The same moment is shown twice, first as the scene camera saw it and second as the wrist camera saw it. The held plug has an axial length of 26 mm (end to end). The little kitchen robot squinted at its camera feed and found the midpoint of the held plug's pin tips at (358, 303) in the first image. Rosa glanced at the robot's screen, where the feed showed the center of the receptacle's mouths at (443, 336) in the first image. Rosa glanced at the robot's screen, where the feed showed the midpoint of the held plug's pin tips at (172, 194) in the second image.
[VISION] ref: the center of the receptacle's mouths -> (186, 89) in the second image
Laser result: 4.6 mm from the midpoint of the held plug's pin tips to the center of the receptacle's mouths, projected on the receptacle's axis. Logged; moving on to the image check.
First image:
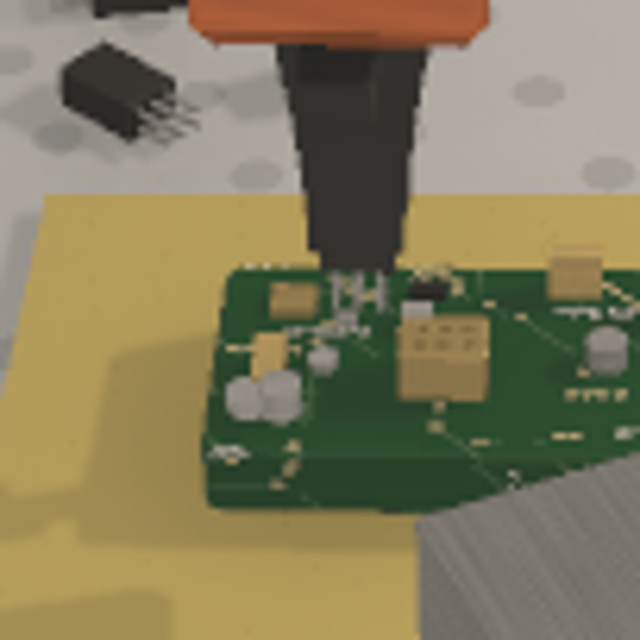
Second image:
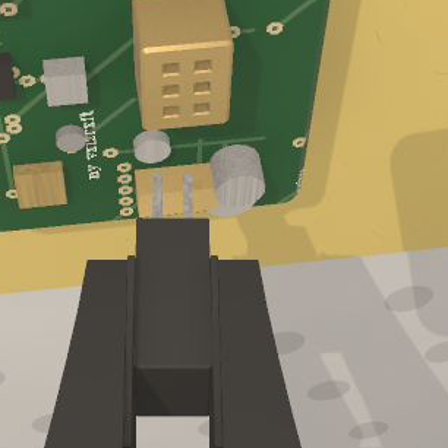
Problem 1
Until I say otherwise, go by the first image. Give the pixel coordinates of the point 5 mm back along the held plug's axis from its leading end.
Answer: (358, 275)
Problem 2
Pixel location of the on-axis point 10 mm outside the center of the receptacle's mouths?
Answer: (442, 285)
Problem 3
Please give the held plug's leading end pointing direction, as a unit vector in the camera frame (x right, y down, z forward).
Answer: [0.07, 0.81, 0.58]
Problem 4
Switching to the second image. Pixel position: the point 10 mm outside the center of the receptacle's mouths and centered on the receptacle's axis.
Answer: (199, 160)
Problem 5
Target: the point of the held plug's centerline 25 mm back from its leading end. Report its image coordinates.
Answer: (172, 381)
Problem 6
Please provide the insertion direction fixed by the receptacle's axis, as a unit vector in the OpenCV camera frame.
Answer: [-0.12, -0.84, 0.54]
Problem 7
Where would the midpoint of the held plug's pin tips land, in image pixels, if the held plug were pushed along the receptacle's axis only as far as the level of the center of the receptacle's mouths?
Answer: (167, 163)
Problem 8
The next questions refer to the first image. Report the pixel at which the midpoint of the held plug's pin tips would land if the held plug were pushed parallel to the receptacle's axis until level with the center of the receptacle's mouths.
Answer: (359, 326)
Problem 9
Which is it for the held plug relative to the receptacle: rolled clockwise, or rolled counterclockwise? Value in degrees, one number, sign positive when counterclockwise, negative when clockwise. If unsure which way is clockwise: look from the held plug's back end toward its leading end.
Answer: 0.0
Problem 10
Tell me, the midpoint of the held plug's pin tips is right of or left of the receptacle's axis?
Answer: left
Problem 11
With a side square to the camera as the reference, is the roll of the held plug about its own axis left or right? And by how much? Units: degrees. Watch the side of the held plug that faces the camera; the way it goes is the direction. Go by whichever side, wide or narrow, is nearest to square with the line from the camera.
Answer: Unclear from this view: probably between 23.0° left and 21.0° right. A closer look or another angle would help.
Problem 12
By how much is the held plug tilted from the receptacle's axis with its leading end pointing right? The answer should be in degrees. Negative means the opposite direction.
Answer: -1.6
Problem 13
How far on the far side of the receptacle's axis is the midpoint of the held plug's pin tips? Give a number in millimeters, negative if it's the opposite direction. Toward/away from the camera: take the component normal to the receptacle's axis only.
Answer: 3.1
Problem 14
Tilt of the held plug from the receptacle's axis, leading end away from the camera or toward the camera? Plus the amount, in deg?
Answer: toward, 7.1°
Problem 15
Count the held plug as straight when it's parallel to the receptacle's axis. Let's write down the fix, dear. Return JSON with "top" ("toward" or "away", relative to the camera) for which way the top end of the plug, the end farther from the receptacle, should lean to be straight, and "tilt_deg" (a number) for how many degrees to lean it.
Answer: {"top": "toward", "tilt_deg": 7.1}
